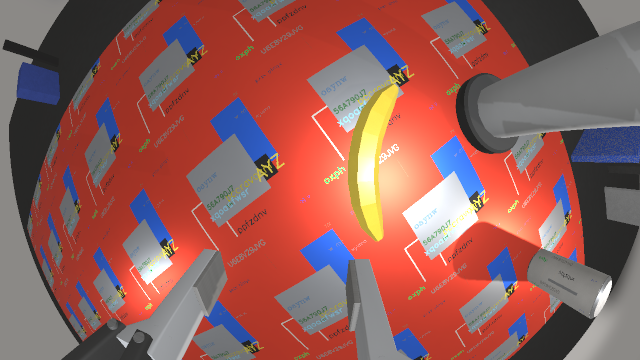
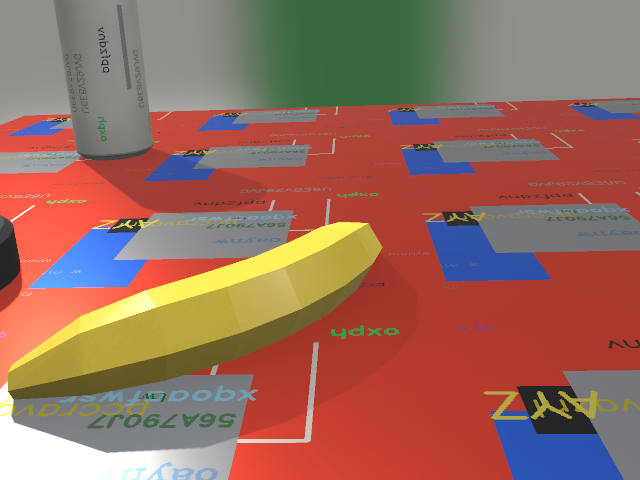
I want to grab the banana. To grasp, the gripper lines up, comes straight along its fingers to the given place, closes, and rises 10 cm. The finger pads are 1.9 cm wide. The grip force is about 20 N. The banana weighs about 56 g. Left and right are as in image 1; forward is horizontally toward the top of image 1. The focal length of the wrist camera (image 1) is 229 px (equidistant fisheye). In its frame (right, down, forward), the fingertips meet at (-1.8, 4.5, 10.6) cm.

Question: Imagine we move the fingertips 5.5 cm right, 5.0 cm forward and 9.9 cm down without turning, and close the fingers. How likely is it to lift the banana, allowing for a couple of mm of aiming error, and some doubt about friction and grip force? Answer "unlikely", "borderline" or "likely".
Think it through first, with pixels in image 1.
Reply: Open fingertips: (328, 167) and (397, 169)
Their height above the table: 1.1 cm
Way in: clear.
The fingers overlap it by 1.6 cm from their tips.
Width at the pads: 2.7 cm
Once gripped, the pads press on it head-on.
Weight: about 56 g
Center of mass: (370, 158)
The pads can hold that.
Answer: likely

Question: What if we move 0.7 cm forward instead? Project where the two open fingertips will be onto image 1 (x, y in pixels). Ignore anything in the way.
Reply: (222, 253) and (347, 261)

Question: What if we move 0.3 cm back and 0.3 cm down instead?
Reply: (227, 269) and (346, 277)

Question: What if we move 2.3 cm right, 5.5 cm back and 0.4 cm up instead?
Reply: (272, 352) and (381, 353)

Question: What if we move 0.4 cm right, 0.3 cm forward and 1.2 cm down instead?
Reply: (239, 252) and (352, 258)

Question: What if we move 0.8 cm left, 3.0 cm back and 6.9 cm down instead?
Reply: (252, 264) and (328, 269)

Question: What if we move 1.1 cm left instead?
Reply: (207, 263) and (325, 274)

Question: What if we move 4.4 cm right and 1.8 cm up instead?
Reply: (305, 290) and (445, 283)

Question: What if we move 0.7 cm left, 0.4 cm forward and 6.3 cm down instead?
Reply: (248, 228) and (329, 232)
